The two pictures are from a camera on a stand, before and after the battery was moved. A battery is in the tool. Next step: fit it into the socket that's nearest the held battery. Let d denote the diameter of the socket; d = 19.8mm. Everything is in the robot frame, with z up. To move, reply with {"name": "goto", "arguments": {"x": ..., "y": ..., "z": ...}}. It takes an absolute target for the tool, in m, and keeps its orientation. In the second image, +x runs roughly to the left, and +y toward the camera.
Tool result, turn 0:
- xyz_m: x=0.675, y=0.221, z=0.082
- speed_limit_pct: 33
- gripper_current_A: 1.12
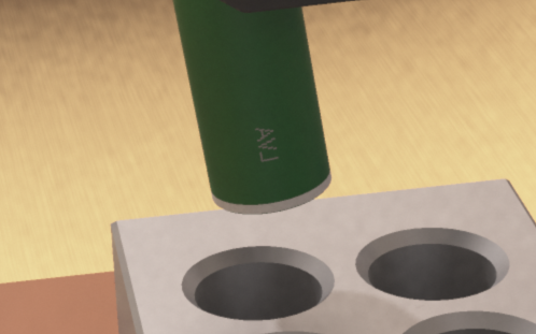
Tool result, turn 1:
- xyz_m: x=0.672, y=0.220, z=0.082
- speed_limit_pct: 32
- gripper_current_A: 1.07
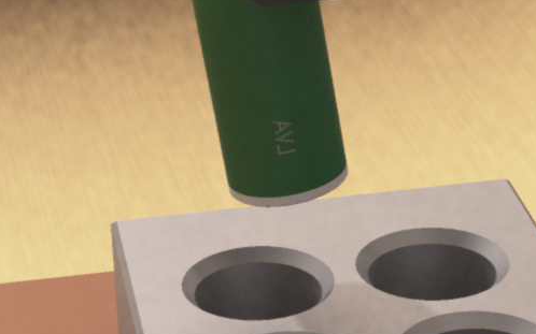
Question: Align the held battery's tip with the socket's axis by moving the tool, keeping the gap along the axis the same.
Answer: {"name": "goto", "arguments": {"x": 0.678, "y": 0.222, "z": 0.082}}
